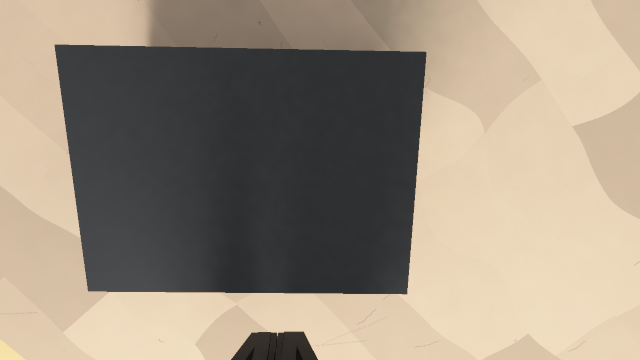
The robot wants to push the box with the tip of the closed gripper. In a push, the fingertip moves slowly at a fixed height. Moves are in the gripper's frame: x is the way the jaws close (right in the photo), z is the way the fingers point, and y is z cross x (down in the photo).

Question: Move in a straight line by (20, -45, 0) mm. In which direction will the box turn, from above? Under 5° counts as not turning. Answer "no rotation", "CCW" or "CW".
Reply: CCW

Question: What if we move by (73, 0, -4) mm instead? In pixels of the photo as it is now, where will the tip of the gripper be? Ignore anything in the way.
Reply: (572, 355)

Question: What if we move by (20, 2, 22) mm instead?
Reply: (350, 309)

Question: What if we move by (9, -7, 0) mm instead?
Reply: (314, 327)

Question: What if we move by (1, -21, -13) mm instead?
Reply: (275, 307)

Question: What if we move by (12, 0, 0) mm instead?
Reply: (326, 351)
